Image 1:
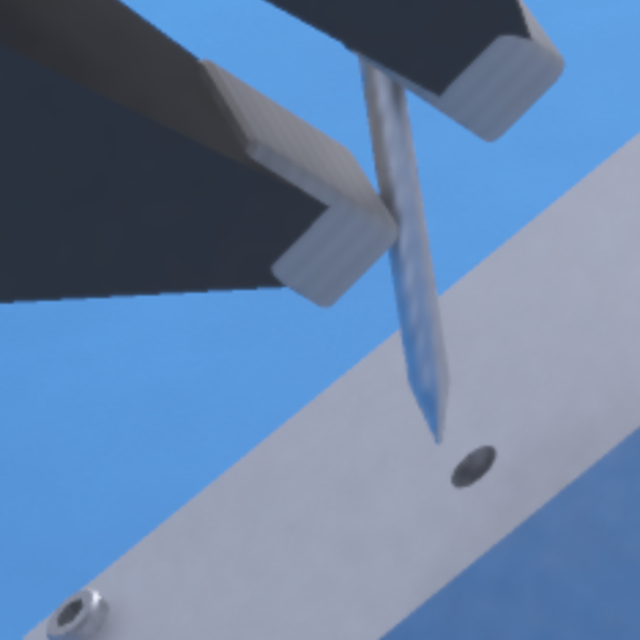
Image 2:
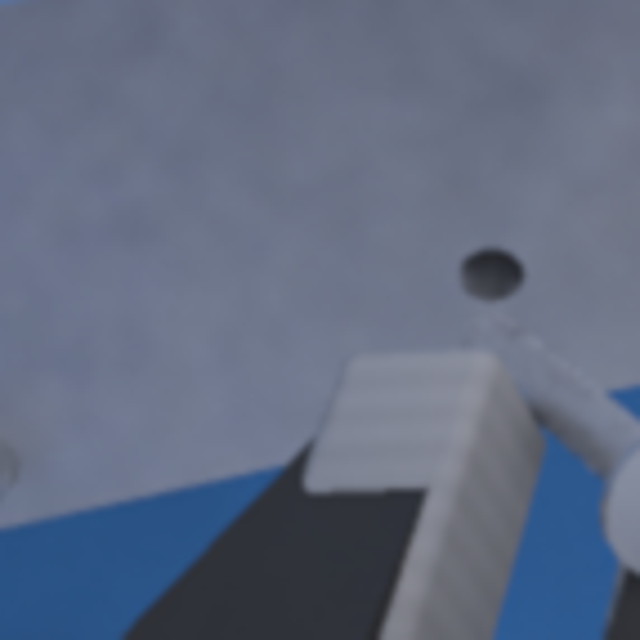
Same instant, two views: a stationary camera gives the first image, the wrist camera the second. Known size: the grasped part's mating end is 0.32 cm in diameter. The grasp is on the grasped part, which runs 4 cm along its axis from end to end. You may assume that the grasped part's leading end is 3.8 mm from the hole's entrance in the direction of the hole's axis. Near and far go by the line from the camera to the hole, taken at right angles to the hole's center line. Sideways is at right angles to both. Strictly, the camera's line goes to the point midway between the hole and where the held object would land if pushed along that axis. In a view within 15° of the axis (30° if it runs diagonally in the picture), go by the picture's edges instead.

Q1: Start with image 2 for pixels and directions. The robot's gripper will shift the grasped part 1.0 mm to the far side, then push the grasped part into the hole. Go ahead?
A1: No. That move goes the wrong way. Swing the grasped part's tail end 18° left and 30° to the far side, pivoting on its tip. Move the grasped part 1.0 mm to the near side. Then guide it straight in.
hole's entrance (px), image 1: (473, 466)
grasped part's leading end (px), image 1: (439, 443)
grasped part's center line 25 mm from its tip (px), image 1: (389, 122)
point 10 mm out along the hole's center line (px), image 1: (396, 379)
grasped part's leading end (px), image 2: (470, 322)
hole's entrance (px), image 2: (491, 275)
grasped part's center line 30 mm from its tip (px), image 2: (616, 447)
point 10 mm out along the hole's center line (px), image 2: (455, 376)
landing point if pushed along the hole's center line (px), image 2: (483, 285)
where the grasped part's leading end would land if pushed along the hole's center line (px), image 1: (468, 476)

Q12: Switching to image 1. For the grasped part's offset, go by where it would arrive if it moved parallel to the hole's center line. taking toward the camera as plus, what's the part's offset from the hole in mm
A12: +0.6 mm
